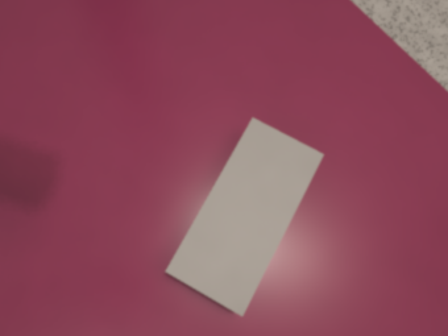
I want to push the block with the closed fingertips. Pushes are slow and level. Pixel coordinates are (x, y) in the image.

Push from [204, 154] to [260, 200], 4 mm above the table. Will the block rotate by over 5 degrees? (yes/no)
yes
